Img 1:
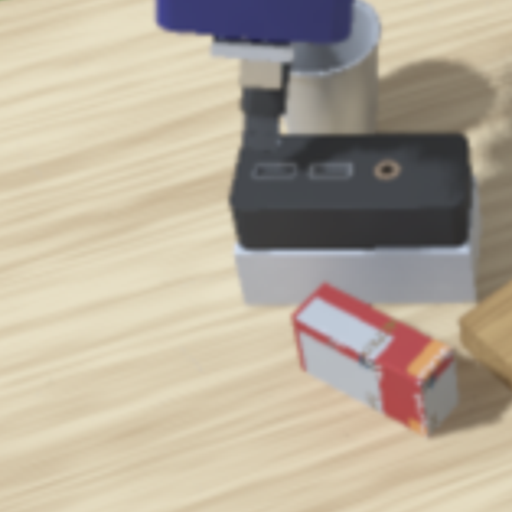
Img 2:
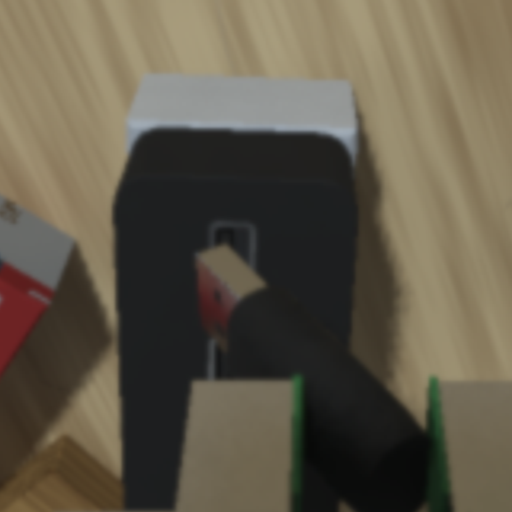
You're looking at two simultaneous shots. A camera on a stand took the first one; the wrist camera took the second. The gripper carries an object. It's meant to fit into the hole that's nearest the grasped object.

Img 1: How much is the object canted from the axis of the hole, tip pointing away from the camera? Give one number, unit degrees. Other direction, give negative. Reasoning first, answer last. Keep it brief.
If it were straight, the object would be seen about 46° from end-on
It's seen about 75° from end-on
Its tail end leans 75 - 46 = 29° further from the camera, so its tip points nearer to the camera
Answer: -29

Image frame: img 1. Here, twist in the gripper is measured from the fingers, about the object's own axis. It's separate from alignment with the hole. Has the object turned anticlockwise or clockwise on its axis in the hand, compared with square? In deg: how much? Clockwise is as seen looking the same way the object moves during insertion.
clockwise, 1°

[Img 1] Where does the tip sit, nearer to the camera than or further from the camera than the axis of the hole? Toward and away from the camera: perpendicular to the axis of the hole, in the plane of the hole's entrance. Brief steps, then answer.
Img 1: tip at [259, 148], hole at [274, 171]
Img 2: tip at [213, 285], hole at [231, 266]
Let g be the gap along the axis, d the offset away from img 1's camera, and s the offset to the right in img 1
s ≈ -3.5 mm
In img 1 it looks 8.2 mm out along the axis: 0.71 g + 0.71 d = 8.2
In img 2 it looks -2.2 mm across the axis (right is positive): 0.94 d + 0.35 s = -2.2
Solving: g = 12.6 mm, d = -1.0 mm
Answer: nearer

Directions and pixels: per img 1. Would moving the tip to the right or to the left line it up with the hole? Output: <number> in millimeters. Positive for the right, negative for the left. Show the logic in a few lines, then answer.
Tip at [259, 148], hole at [274, 171]
Gap along the axis ≈ 12.6 mm
Pushed straight in, it lands at [264, 175]
Its miss has a component of 10.8 px to the left
Scale that way ≈ 3.08 px/mm
Offset = 10.8 / 3.08 = 3.5 mm
Answer: 3.5

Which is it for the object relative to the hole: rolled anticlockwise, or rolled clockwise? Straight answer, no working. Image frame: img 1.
anticlockwise

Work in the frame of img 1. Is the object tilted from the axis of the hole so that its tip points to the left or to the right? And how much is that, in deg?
left, 16°

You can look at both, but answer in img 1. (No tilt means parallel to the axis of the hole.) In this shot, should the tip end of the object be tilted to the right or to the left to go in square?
It should be tilted to the right.
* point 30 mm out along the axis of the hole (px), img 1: [262, 106]
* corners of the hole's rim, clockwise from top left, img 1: [257, 166], [294, 165], [292, 176], [254, 176]
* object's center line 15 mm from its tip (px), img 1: [263, 104]
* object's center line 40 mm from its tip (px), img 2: [385, 467]
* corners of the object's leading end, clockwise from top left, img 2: [195, 253], [226, 243], [229, 315], [200, 326]
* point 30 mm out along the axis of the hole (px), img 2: [221, 371]
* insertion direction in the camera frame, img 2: [-0.02, -0.46, 0.89]
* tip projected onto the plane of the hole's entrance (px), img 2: [218, 246]

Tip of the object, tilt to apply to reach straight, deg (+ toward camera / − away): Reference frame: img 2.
-6°

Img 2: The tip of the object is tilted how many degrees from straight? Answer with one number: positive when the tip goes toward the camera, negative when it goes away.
+6°
